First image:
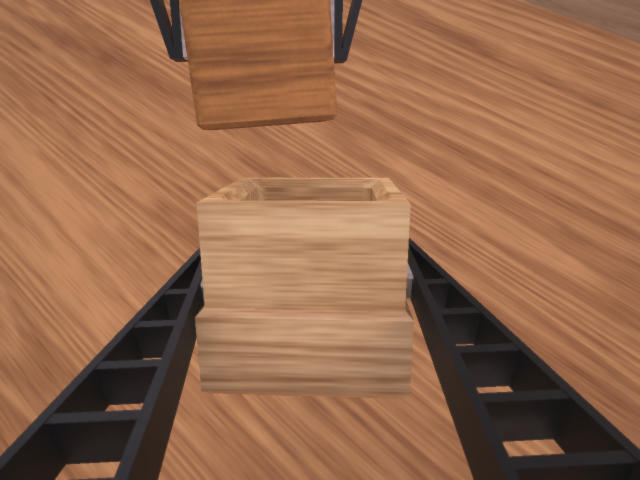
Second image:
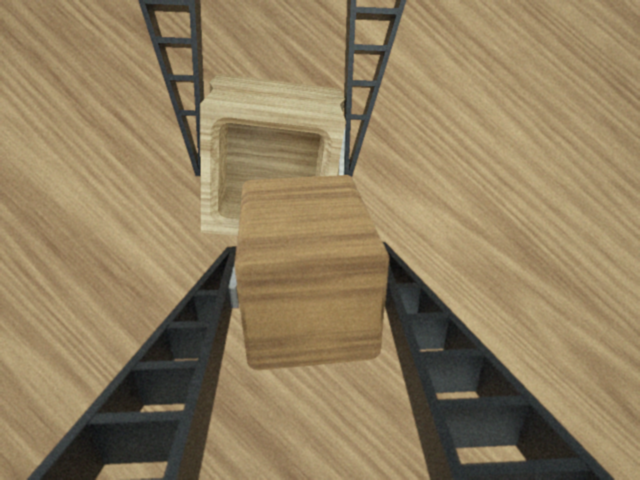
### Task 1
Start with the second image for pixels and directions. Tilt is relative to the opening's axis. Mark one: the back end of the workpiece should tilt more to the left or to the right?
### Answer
left
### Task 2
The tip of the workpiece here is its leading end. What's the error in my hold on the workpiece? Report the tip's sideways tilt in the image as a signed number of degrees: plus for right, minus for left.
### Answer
-4°
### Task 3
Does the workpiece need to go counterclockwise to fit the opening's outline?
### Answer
No
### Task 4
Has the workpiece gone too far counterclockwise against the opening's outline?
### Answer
Yes
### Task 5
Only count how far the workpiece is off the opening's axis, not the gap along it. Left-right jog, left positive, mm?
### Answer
9.3 mm
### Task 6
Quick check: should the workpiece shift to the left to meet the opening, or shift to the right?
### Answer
It should shift to the left.
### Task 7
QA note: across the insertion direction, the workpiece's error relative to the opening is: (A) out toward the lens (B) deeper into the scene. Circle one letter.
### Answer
B
